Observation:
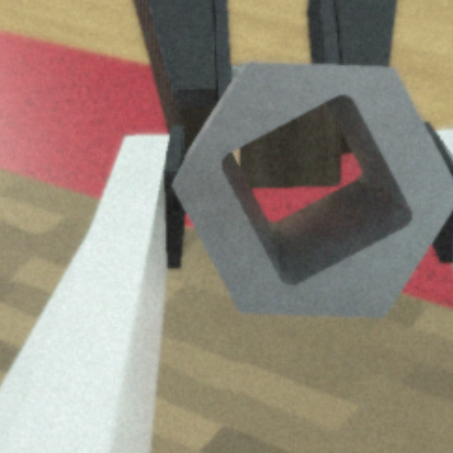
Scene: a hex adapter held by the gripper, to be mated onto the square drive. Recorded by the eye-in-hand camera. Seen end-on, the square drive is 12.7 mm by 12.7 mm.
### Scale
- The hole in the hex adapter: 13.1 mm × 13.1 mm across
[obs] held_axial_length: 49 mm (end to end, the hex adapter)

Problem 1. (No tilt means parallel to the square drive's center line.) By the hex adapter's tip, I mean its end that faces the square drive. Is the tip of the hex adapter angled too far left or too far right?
Too far right
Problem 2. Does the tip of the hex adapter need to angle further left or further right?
Further left
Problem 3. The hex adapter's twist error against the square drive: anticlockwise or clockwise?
The twist error is anticlockwise.
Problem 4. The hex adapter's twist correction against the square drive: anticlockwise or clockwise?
The twist correction is clockwise.
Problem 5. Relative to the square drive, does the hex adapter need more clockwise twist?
Yes.
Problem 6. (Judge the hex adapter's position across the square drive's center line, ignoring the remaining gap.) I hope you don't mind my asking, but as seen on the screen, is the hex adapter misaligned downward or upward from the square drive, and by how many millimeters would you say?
Downward, 2 mm
